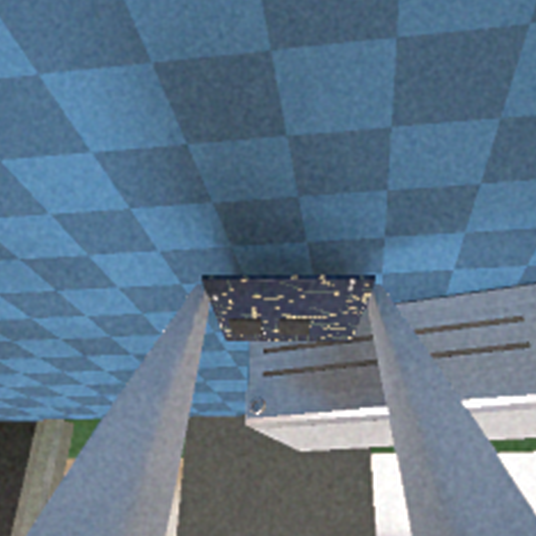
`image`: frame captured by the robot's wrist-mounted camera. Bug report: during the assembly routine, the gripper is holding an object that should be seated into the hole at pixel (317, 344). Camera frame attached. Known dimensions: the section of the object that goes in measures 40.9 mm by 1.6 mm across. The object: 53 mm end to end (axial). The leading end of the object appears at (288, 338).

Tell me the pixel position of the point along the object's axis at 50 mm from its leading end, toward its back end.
(288, 281)
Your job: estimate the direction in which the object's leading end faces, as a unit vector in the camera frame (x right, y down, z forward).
[0.00, 0.40, 0.92]
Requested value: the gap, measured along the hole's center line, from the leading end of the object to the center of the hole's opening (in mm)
15.6 mm
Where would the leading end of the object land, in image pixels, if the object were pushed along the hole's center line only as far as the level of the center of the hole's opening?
(304, 353)
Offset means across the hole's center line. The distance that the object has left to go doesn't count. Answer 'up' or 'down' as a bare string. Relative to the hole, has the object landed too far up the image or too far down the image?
down
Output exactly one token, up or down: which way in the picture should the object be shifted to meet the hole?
up
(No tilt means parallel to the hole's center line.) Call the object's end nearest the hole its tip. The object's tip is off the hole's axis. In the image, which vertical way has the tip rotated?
Up
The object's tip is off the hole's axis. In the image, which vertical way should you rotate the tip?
Down
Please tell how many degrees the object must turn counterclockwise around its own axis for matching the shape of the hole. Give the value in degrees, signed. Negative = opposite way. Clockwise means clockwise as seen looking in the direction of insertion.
1
